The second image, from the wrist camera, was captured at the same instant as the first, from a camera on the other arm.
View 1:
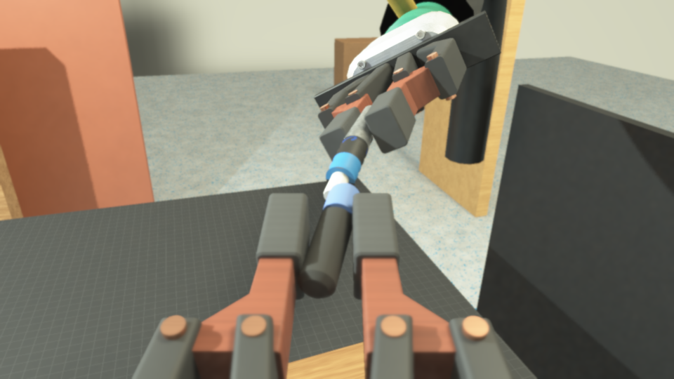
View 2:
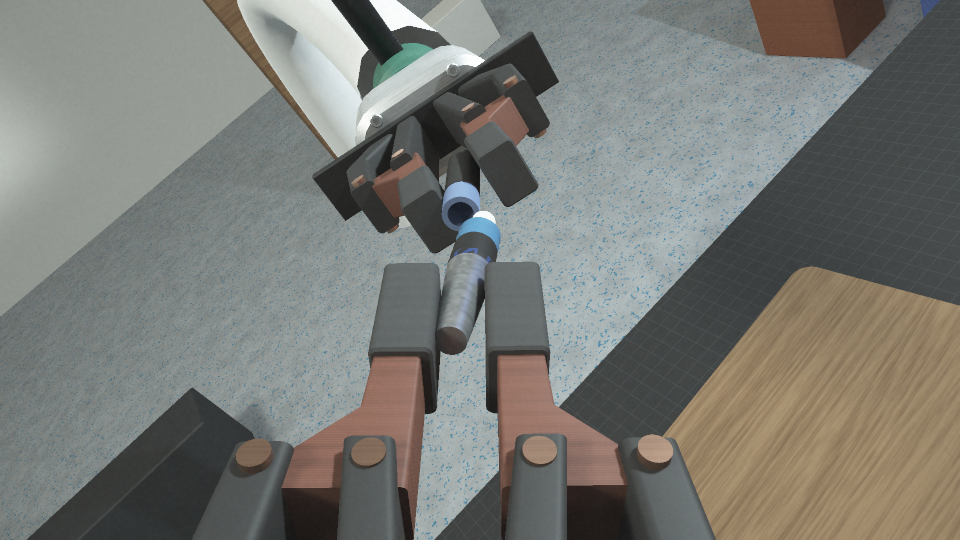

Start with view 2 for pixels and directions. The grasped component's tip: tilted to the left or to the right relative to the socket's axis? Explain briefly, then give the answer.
Tip at (483, 221)
50 mm back along its center line: (451, 337)
If it were straight, that would be at (485, 343)
The difference has a component of 33.7 px to the left
At about 5.89 px/mm, that's 33.7 / 5.89 = 5.7 mm
Its back end leans asin(5.7 / 50) = 7° that way, so its tip points to the right
Final answer: Right

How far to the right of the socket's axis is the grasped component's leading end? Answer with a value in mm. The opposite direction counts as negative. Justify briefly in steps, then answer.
Tip at (483, 221), socket at (460, 214)
Gap along the axis ≈ 3.1 mm
Pushed straight in, it lands at (483, 216)
Its miss has a component of 23.0 px to the right
Scale that way ≈ 4.16 px/mm
Offset = 23.0 / 4.16 = 5.5 mm
Final answer: 5.5

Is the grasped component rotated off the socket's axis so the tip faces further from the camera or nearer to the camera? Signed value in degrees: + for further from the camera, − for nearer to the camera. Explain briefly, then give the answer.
Tip at (483, 221)
50 mm back along its center line: (451, 337)
If it were straight, that would be at (485, 343)
The difference has a component of 4.2 px nearer to the camera
At about 4.87 px/mm, that's 4.2 / 4.87 = 0.9 mm
Its back end leans asin(0.9 / 50) = 1° that way, so its tip points further from the camera
Final answer: 1
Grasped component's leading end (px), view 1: (332, 196)
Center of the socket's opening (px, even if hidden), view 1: (344, 195)
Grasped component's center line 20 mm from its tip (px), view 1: (349, 158)
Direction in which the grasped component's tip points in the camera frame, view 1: [-0.28, 0.62, -0.73]
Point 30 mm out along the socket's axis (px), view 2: (456, 275)
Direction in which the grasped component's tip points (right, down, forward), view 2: [0.11, -0.46, 0.88]
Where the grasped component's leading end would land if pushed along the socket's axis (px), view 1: (329, 202)

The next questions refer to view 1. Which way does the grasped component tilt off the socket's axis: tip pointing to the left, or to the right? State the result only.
Left

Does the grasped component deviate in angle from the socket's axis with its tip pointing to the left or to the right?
Left
